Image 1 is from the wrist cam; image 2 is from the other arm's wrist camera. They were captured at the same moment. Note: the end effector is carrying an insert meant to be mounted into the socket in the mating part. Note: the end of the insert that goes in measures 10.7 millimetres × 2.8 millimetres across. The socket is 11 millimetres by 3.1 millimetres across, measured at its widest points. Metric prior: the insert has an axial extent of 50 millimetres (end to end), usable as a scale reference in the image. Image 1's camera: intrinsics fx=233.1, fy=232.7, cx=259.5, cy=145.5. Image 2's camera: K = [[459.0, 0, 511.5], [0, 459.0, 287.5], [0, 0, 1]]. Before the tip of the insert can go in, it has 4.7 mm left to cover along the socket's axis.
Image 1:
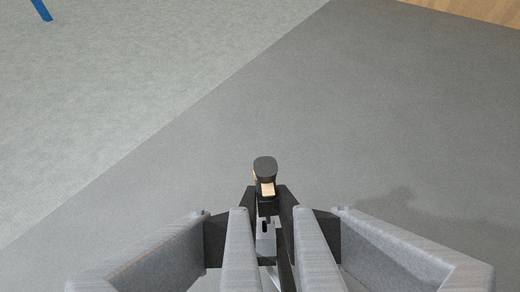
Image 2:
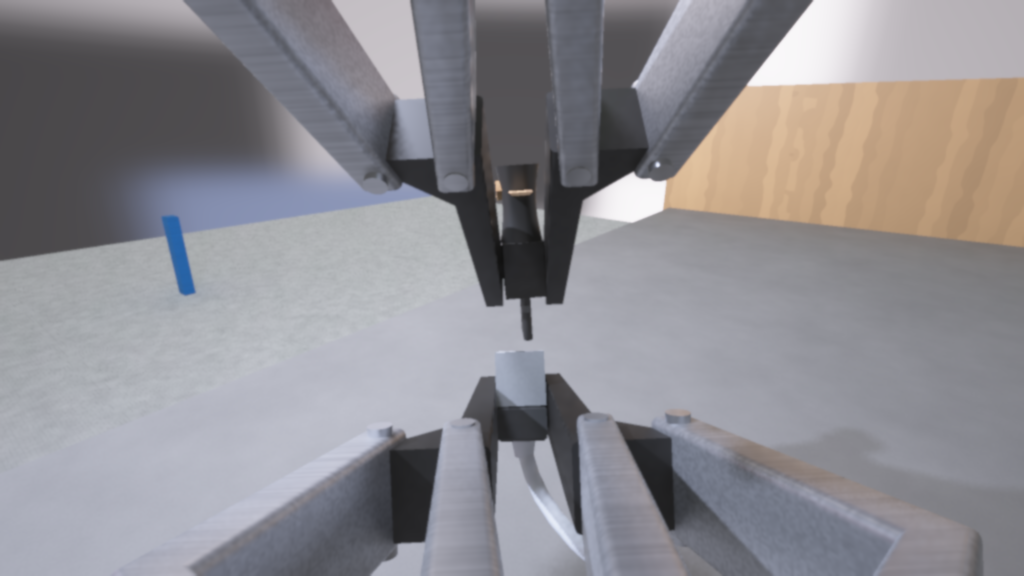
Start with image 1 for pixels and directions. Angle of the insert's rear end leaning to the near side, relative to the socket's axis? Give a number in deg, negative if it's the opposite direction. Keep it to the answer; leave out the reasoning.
+21

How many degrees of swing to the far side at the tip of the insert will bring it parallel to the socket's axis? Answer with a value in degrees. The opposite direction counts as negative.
-21

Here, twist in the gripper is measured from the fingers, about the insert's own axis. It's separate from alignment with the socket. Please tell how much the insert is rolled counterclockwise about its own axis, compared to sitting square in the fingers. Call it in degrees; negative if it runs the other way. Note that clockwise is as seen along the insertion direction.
+4

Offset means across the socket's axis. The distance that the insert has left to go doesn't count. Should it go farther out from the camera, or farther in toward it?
Farther in toward the camera, 3.3 mm.

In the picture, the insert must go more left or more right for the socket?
More left

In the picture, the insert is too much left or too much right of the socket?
Too much right
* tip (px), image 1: (267, 216)
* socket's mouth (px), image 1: (264, 226)
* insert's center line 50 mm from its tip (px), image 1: (265, 166)
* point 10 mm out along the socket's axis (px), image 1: (264, 213)
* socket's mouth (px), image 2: (520, 351)
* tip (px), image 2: (527, 335)
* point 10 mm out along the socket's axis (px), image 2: (518, 317)
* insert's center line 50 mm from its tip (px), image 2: (516, 166)
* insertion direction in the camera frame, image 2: [0.04, 0.99, -0.13]
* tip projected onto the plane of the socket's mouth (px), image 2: (527, 350)
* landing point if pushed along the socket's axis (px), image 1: (267, 222)

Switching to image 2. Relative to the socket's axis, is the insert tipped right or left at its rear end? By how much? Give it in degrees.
left, 1 degree

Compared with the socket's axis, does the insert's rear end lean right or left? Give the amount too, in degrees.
left, 1 degree
